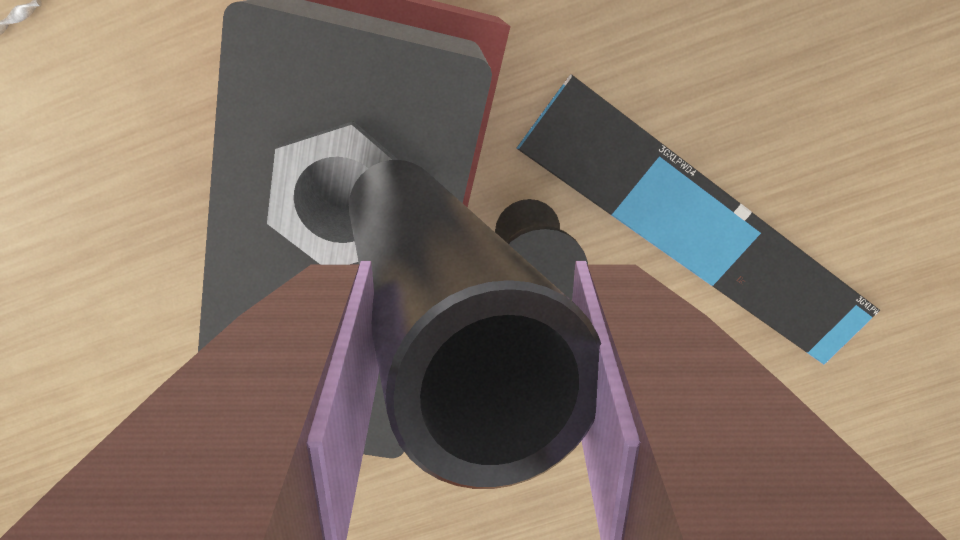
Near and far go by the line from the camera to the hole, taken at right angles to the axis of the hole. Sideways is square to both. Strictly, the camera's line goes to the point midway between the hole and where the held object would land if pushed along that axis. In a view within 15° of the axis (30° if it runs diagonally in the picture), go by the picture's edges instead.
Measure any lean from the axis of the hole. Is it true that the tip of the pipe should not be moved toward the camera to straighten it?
No

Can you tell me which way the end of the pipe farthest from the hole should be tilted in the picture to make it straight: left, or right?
Left

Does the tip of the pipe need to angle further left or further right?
Further right

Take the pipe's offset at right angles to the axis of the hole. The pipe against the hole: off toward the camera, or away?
toward the camera

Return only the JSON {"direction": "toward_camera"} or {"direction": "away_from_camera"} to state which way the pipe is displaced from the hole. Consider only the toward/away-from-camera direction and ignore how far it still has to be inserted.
{"direction": "toward_camera"}

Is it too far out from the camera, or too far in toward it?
Too far in toward the camera, 5.7 mm.

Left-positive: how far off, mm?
-10.5 mm
